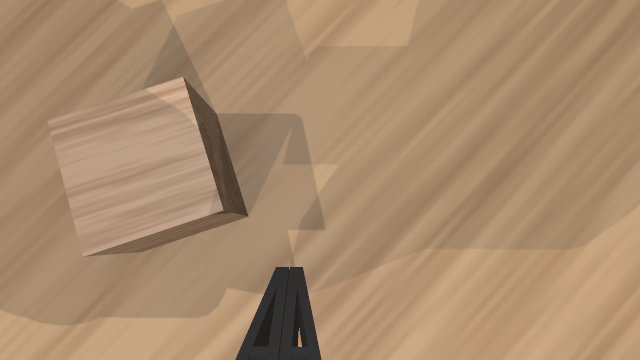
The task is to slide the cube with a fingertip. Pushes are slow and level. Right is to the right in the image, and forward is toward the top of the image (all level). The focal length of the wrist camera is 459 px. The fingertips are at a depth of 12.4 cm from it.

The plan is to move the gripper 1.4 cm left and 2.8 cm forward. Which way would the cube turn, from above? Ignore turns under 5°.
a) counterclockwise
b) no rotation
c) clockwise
a

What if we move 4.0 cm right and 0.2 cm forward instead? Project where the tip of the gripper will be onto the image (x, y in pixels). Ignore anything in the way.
(438, 279)
